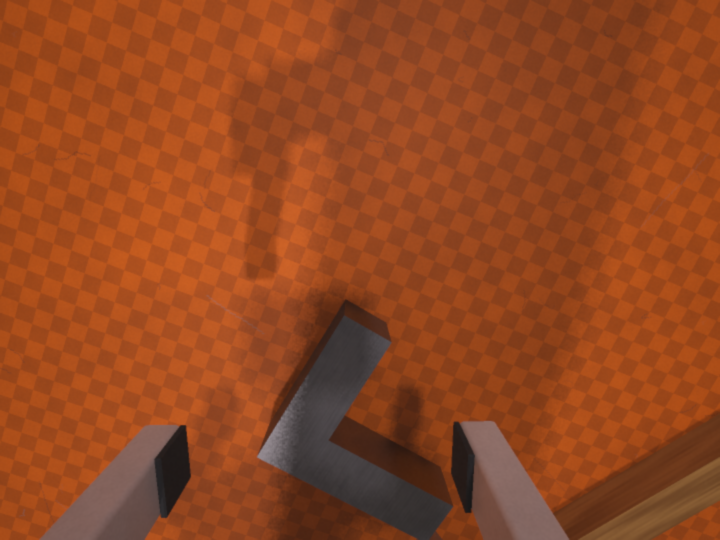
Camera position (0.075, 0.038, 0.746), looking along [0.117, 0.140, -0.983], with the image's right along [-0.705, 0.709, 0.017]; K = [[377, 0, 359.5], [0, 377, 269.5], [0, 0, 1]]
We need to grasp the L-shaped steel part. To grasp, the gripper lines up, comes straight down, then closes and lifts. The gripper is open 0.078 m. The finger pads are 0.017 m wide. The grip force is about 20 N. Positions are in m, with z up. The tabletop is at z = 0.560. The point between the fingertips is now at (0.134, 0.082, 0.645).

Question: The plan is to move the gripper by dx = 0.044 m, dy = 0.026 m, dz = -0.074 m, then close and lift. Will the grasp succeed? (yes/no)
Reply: no
